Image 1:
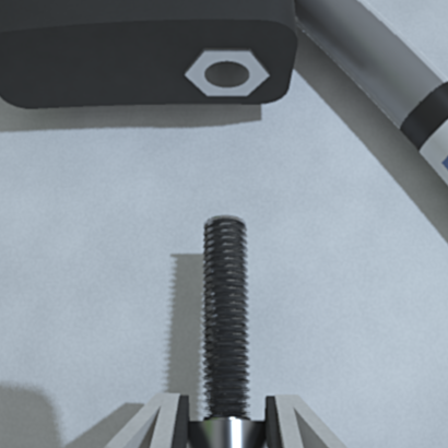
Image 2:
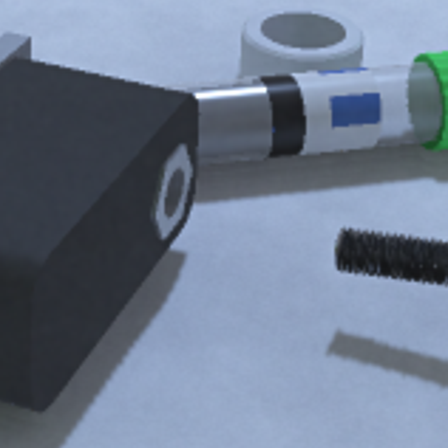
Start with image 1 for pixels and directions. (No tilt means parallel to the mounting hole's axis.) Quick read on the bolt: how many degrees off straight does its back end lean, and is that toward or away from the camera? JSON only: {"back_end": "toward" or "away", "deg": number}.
{"back_end": "toward", "deg": 6.0}
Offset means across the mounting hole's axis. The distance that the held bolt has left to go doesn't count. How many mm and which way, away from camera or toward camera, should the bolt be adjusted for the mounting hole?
4 mm toward the camera.
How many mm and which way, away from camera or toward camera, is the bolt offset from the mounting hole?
4 mm away from the camera.
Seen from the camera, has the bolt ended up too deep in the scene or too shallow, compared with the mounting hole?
Too deep
